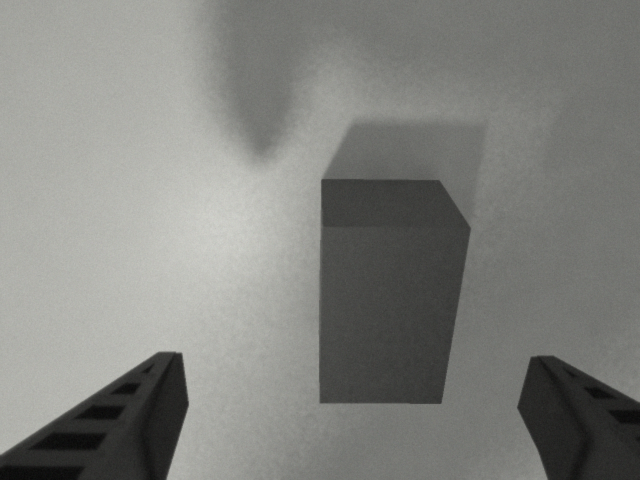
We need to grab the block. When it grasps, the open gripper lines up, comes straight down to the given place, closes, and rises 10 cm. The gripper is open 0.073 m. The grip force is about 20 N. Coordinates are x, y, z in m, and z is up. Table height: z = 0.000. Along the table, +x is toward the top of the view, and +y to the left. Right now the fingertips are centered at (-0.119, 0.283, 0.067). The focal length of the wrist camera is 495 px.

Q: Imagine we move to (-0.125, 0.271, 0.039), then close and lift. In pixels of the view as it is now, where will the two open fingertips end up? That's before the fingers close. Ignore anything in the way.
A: (257, 324) and (524, 327)

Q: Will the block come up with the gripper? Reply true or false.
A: false

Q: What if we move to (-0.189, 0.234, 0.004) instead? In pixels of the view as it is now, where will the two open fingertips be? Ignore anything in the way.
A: (370, 403) and (555, 405)

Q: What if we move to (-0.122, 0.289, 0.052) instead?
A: (176, 348) and (473, 352)

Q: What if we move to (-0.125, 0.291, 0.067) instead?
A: (155, 402) and (483, 405)
